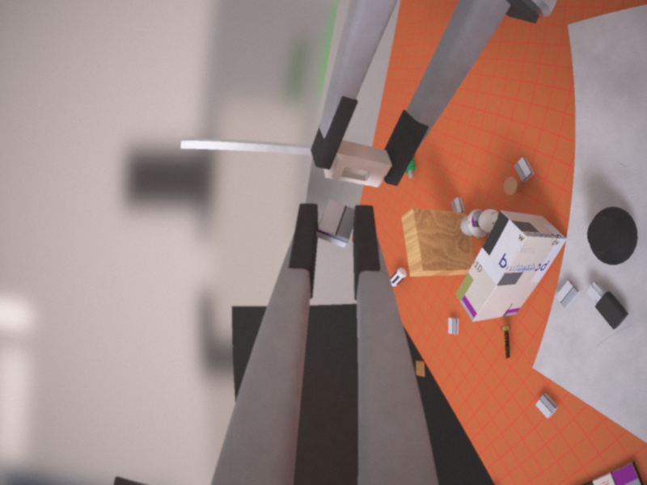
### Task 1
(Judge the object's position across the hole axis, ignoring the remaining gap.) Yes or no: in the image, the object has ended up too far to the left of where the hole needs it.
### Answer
Yes
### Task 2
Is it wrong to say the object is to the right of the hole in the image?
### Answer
Yes
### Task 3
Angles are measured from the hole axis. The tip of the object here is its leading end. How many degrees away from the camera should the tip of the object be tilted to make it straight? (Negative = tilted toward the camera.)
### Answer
-12°
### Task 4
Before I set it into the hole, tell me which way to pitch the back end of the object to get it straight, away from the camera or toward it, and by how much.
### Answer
Away from the camera by 12°
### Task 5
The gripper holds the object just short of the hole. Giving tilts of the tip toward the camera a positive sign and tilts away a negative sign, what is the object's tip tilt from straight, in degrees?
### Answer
-12°
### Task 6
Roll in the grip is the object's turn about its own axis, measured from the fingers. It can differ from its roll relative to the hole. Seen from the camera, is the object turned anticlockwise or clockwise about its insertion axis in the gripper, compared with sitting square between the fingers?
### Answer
Clockwise
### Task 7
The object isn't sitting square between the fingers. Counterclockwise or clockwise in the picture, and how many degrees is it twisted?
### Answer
Clockwise, 15°
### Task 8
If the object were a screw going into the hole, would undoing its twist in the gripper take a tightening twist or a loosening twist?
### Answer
It would take a loosening twist of 15 degrees.
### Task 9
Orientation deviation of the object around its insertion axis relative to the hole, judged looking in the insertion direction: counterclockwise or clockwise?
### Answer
counterclockwise
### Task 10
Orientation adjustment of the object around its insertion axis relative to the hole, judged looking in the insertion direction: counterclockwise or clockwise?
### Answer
clockwise
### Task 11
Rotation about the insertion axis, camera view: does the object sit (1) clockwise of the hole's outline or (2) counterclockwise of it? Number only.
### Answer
2
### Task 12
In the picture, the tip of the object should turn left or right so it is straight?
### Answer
left
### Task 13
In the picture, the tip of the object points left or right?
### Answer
right
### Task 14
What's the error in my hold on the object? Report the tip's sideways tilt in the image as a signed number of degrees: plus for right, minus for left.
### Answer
20°
